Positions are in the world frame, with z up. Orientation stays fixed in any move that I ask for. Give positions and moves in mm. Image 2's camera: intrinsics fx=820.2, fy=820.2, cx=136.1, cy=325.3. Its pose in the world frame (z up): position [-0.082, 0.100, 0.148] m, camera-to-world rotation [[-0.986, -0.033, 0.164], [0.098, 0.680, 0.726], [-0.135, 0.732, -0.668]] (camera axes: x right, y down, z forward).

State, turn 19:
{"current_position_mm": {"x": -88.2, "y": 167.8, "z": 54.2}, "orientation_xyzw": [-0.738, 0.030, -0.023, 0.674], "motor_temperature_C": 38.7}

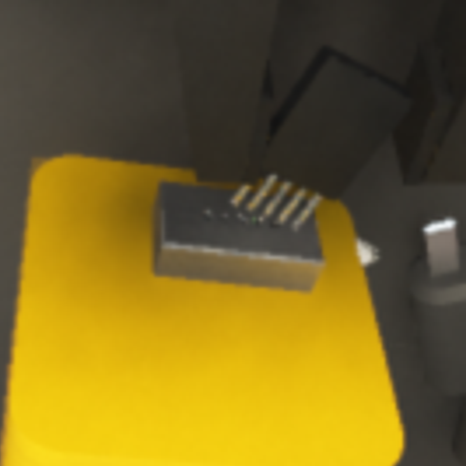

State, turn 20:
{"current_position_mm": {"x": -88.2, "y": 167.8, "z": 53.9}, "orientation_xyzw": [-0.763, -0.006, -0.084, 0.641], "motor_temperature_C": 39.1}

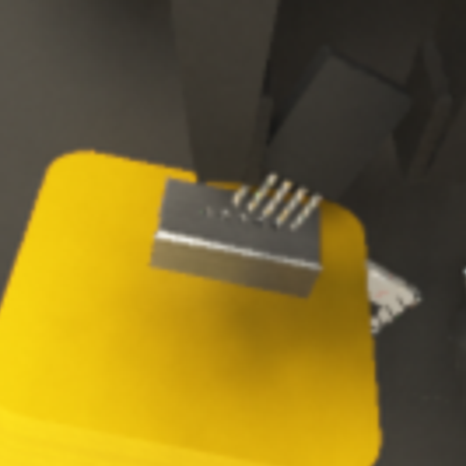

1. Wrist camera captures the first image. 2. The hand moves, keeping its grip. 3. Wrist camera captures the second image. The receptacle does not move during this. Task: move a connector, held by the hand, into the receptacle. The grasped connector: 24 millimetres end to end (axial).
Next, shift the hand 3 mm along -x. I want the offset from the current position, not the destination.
{"x": -3.0, "y": 0.0, "z": 0.0}

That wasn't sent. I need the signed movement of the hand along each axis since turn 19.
{"x": 0.0, "y": 0.0, "z": -0.3}
